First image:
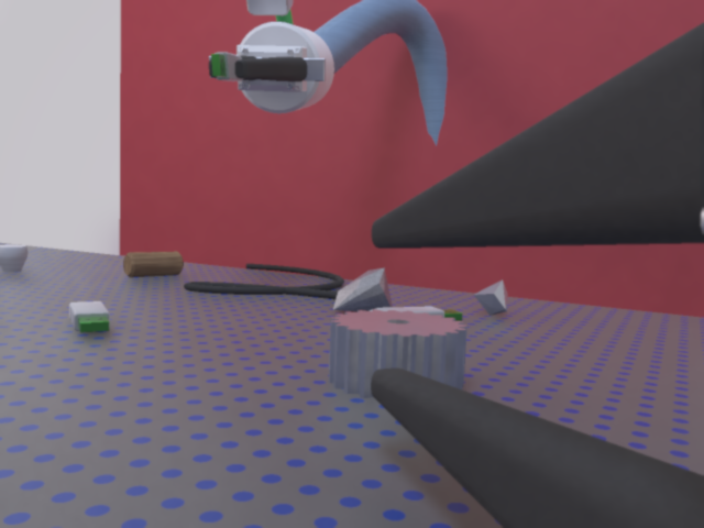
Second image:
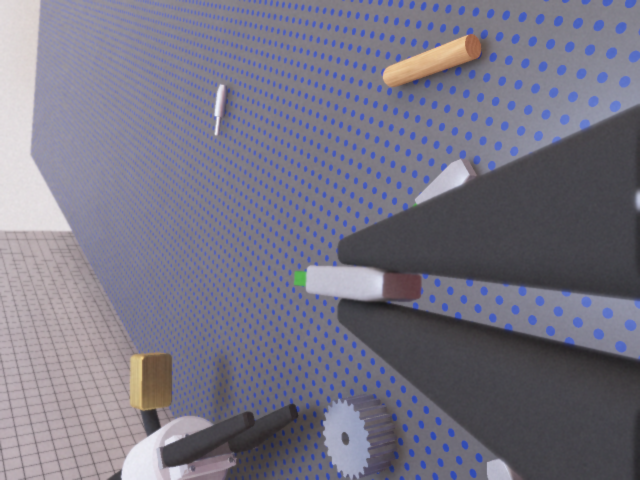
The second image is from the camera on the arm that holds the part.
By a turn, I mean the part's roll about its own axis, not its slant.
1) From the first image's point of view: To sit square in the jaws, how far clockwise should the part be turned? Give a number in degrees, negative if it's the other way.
4
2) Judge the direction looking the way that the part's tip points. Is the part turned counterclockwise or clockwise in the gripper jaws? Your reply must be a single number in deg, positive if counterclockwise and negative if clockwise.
-4
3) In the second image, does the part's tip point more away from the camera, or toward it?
away
